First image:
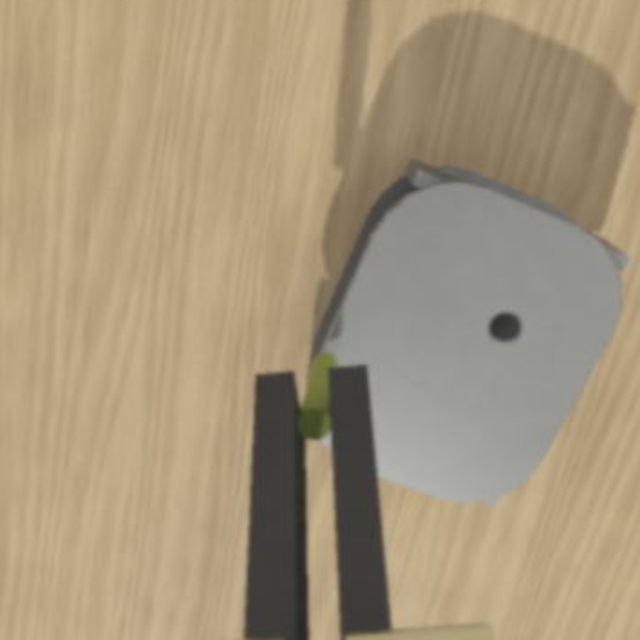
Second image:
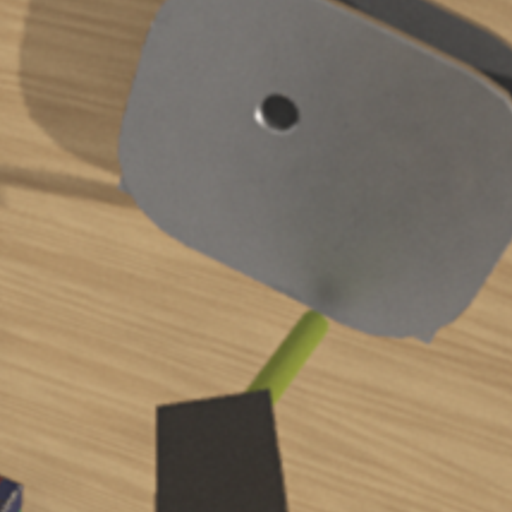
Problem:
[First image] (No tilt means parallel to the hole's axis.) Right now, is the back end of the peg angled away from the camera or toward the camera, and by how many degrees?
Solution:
Toward the camera, 9 degrees
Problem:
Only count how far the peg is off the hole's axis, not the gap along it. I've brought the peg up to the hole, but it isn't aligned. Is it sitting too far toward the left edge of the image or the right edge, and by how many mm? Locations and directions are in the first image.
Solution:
The left edge, 37 mm
